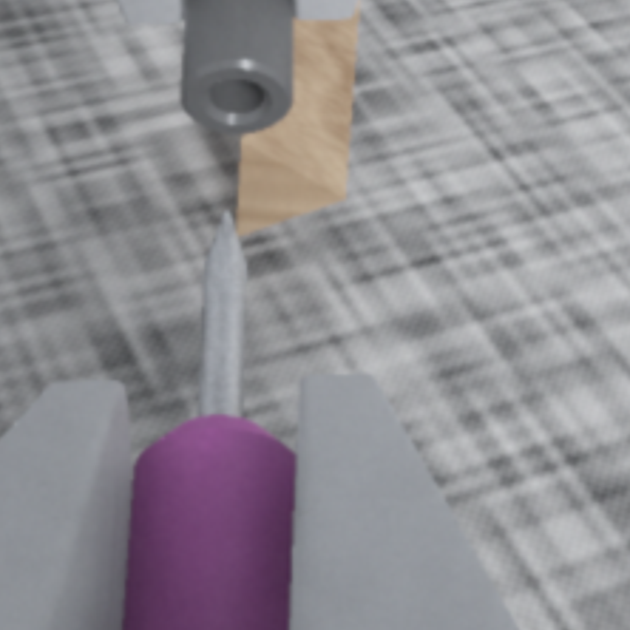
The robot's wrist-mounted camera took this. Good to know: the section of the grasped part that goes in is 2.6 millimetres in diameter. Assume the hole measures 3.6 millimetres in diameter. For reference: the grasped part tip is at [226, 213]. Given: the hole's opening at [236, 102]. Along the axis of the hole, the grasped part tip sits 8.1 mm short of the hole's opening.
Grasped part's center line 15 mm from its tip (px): [219, 428]
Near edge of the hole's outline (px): [237, 84]
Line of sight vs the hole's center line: 49.7°
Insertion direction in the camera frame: [-0.02, -0.68, 0.74]
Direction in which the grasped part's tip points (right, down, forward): [-0.02, -0.68, 0.74]
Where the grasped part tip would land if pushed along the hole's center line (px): [230, 113]

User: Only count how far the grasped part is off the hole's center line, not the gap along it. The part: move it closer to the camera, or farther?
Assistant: Closer

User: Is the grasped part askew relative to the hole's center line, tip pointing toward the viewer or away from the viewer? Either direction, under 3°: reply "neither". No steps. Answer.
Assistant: neither

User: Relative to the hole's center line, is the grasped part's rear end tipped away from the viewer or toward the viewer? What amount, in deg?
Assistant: 0.0°
